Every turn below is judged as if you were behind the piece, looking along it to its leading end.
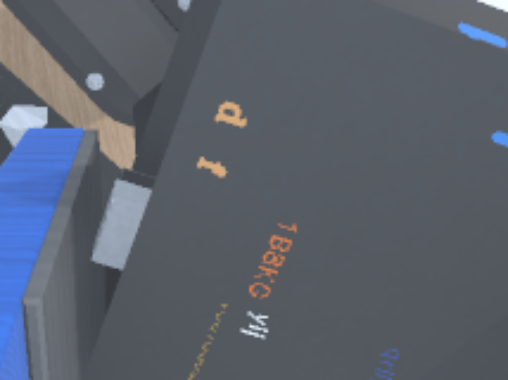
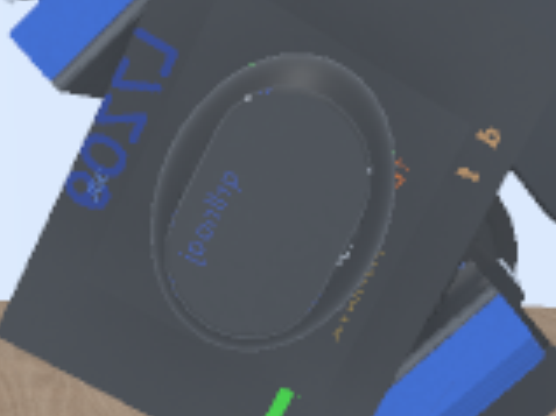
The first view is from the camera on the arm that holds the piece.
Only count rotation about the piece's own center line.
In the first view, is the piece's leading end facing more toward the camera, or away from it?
away

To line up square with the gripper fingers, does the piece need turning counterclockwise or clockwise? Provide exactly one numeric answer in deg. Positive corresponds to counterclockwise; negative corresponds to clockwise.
20
